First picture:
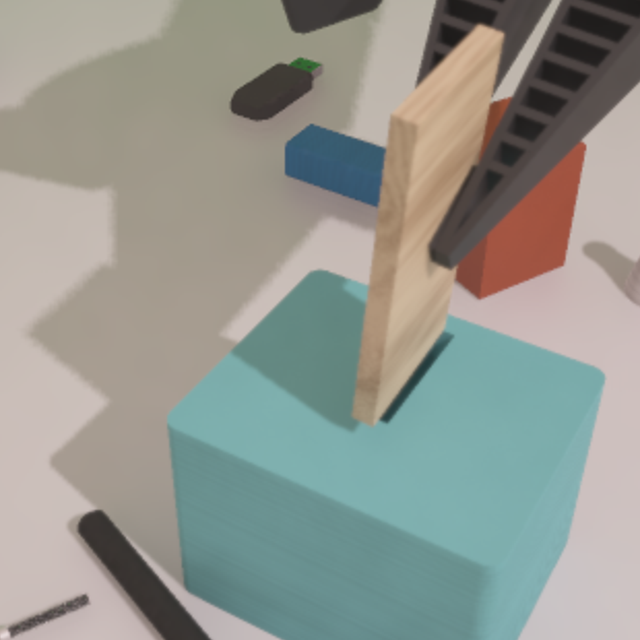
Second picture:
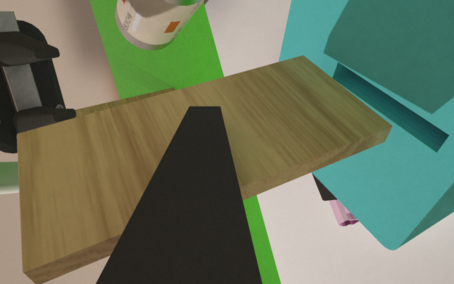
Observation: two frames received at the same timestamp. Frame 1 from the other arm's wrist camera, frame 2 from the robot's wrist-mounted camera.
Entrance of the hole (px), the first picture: (412, 373)
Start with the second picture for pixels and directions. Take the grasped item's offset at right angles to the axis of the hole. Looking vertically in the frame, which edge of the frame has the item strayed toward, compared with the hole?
The top edge
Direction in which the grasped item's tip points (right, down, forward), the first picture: [-0.09, 0.71, 0.70]
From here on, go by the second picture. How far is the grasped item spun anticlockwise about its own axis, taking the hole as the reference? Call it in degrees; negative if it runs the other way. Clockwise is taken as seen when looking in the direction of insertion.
0.0
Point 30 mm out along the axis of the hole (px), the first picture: (422, 263)
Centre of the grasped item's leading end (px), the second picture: (340, 93)
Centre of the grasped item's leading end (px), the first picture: (400, 371)
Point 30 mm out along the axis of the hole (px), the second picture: (287, 135)
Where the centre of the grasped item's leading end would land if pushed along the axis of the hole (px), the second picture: (358, 88)
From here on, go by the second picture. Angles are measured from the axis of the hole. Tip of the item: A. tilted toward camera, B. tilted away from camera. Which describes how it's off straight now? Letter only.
A
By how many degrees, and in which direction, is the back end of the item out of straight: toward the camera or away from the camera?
6.7°, away from the camera
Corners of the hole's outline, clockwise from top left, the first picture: (434, 327), (455, 335), (387, 423), (366, 415)
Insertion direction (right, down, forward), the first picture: [-0.03, 0.78, 0.62]
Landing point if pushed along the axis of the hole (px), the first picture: (398, 394)
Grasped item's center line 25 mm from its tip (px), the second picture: (255, 122)
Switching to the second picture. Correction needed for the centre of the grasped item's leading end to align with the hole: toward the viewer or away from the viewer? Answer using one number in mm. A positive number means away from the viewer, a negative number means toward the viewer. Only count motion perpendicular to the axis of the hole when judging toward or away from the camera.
-5.5
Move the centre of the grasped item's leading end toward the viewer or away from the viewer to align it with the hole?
Toward
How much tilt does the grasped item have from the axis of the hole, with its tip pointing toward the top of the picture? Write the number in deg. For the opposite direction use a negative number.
+0.9
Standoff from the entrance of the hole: 6.7 mm
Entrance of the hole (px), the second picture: (382, 102)
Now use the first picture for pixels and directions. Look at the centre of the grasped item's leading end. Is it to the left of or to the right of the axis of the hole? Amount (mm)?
2.7 mm left
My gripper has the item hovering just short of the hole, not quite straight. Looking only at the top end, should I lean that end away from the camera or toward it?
Away from the camera.
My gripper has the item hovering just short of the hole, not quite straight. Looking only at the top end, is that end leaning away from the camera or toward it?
Toward the camera.
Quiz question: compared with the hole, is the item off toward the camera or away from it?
Toward it
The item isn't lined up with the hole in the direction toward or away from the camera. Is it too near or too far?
Too near
